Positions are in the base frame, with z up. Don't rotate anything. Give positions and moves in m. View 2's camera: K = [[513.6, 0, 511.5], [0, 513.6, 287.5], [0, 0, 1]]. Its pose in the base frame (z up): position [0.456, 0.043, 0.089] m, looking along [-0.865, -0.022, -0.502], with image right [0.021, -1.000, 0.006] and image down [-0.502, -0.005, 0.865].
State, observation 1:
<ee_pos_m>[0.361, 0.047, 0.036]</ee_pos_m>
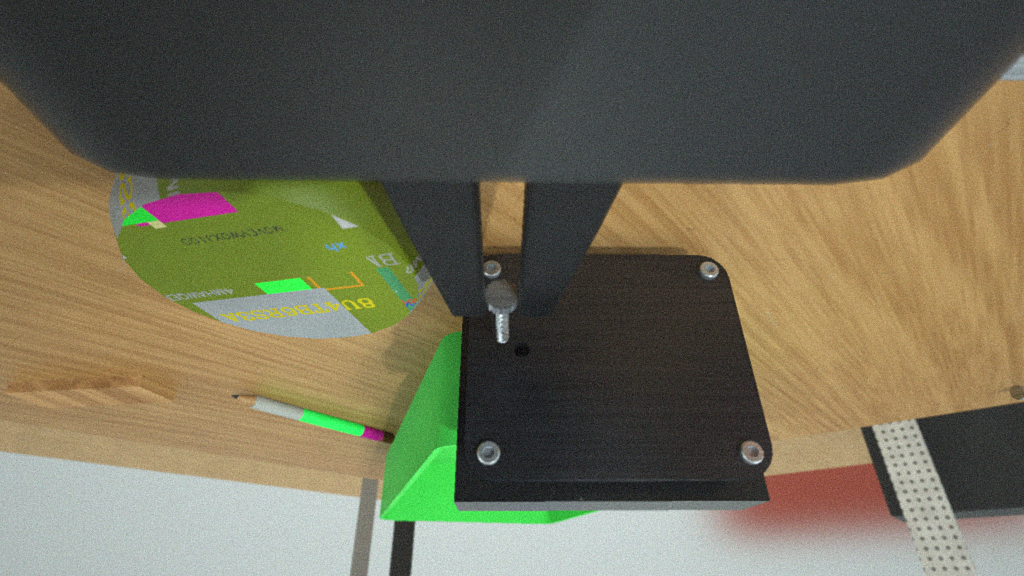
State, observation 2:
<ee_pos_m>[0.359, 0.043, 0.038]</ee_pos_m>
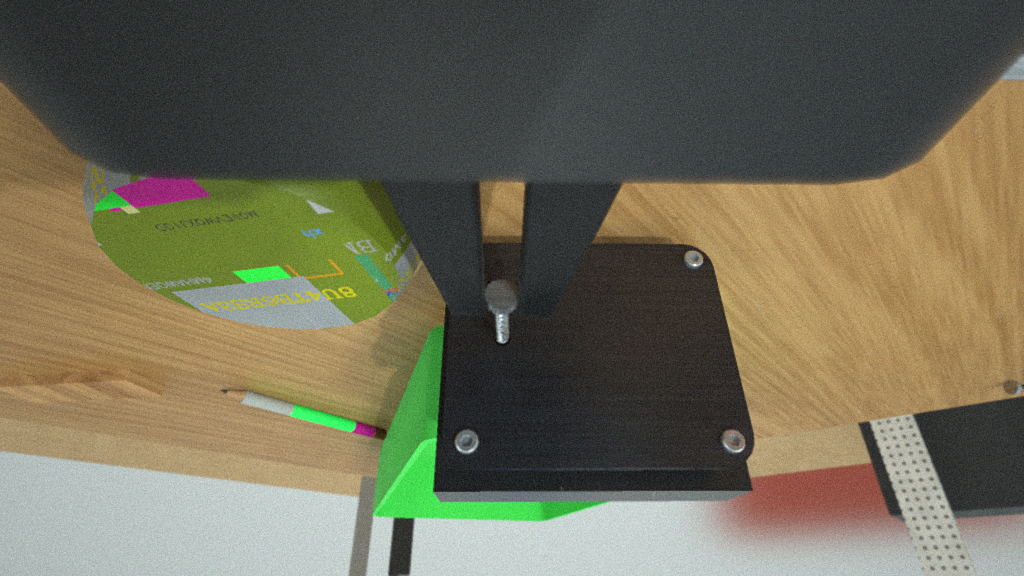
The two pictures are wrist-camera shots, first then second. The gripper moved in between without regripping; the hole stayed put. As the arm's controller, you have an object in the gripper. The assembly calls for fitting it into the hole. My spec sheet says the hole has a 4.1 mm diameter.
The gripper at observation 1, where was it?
[0.361, 0.047, 0.036]
